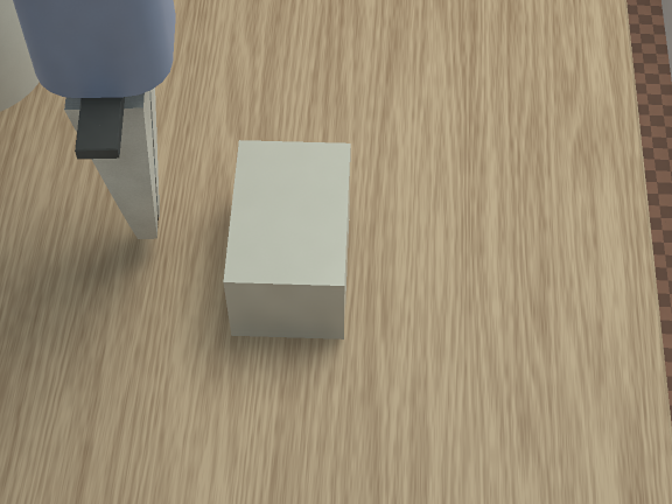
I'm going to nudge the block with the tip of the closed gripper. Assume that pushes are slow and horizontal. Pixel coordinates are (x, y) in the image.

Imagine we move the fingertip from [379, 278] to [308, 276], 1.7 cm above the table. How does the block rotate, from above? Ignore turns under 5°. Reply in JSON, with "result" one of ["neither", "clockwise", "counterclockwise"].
{"result": "clockwise"}
